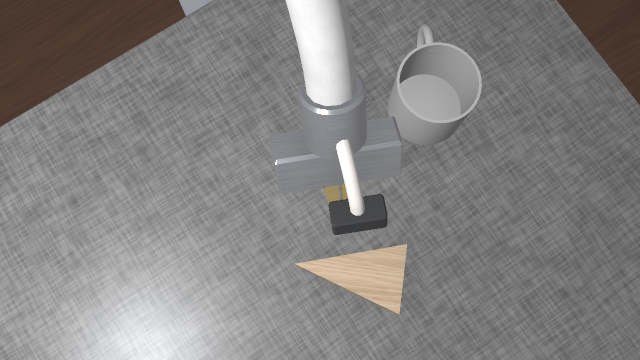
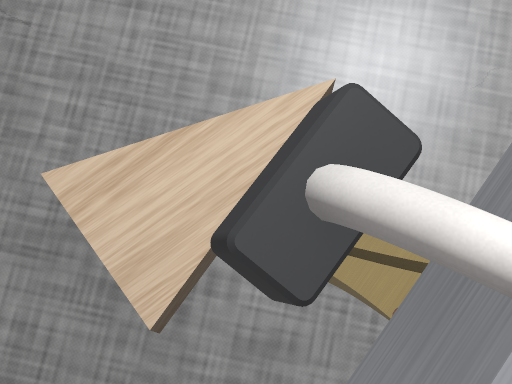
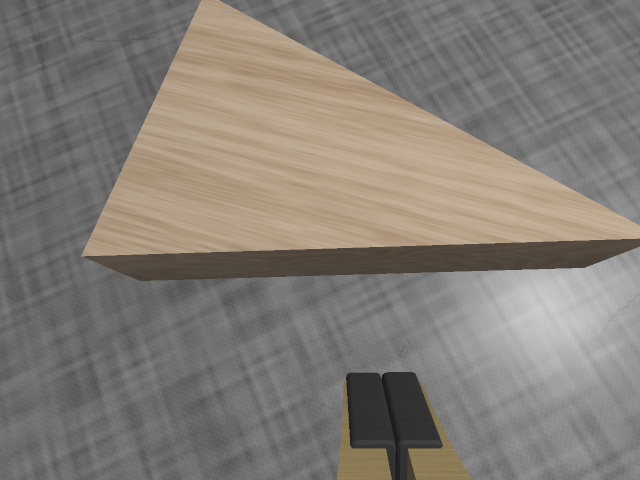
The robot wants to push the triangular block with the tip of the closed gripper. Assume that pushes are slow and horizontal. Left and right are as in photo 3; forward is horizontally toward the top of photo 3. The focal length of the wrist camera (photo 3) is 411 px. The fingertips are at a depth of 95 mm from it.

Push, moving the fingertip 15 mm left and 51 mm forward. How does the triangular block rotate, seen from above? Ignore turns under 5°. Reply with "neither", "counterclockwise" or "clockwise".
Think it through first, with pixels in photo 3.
The push goes from [380, 409] to [315, 205].
In photo 3, it goes mostly up.
The center of mass is at [307, 175]. Projected to the push's height, it's at [308, 181].
The push's line passes through the center of mass.
Pushing up, through the center of mass, slides it with almost no turn.
Answer: neither

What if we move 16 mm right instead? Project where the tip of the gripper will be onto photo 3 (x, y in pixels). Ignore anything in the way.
[451, 410]
